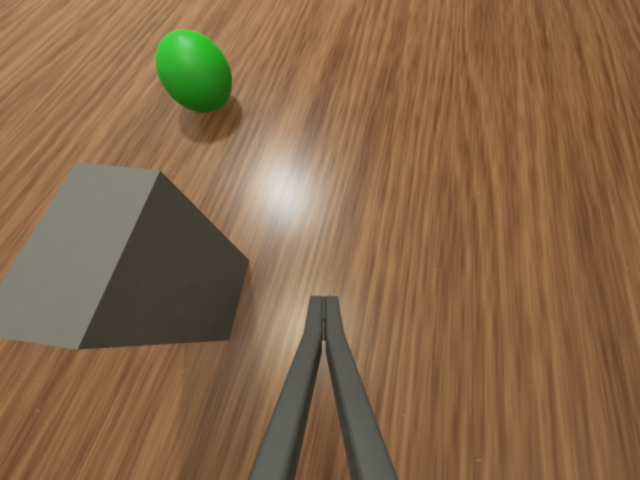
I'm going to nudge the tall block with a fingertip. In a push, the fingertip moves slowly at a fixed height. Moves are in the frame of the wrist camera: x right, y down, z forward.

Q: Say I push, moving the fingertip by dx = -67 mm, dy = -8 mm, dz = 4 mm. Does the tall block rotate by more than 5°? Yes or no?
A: No

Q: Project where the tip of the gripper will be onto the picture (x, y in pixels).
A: [220, 292]

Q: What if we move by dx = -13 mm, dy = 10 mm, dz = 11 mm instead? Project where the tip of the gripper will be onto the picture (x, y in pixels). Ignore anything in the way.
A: [304, 316]

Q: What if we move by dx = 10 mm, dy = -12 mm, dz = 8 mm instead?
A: [338, 285]

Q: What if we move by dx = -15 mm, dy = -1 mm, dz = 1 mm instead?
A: [300, 305]

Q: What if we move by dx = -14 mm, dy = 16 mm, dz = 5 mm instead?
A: [302, 329]

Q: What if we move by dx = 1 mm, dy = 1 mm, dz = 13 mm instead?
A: [325, 302]

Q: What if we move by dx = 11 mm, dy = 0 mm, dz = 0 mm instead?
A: [341, 306]
